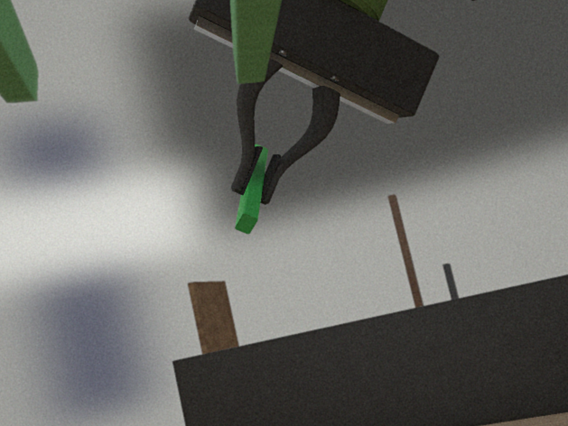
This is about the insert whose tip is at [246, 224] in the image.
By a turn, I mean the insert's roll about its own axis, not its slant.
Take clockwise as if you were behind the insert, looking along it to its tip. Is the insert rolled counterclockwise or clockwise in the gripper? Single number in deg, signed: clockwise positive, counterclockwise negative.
1
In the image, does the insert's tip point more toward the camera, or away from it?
Toward
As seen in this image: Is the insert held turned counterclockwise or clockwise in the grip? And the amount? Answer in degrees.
Counterclockwise, 1°
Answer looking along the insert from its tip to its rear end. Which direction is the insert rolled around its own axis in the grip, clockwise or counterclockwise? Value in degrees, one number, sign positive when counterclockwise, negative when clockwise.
1
